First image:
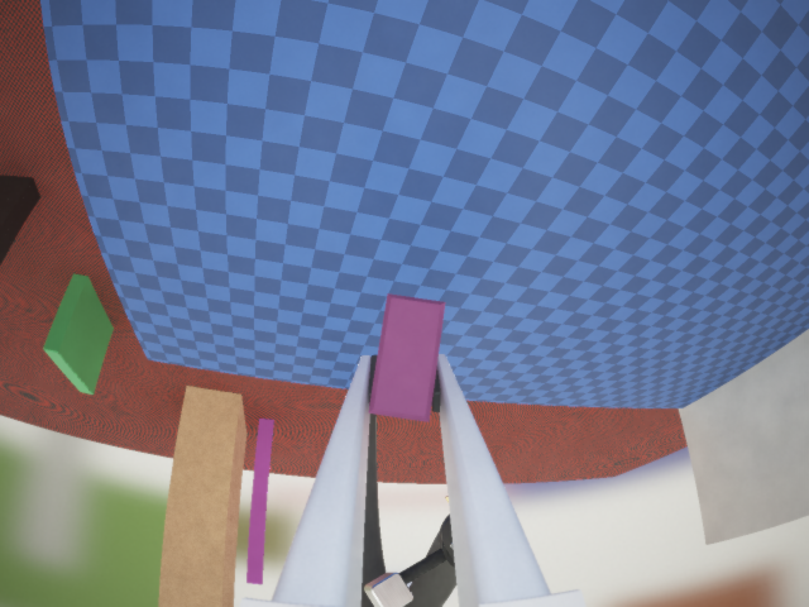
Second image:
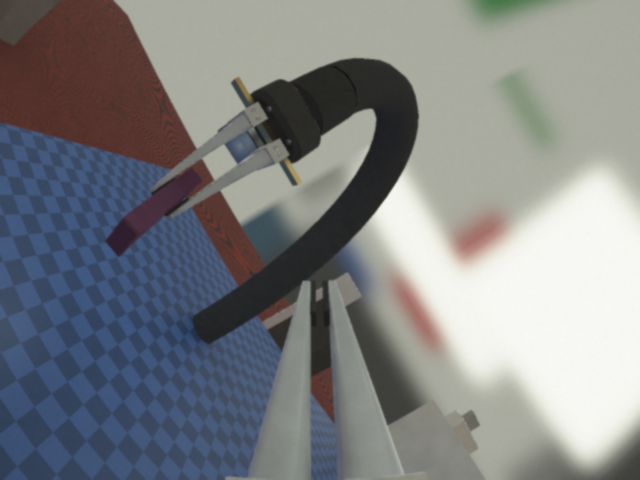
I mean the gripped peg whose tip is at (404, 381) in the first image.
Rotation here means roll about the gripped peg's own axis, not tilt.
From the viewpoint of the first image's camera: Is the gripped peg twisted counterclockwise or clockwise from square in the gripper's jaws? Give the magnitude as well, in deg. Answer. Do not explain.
clockwise, 9 degrees

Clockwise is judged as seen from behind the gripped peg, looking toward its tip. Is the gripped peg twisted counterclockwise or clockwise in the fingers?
clockwise

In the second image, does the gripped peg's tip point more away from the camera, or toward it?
toward
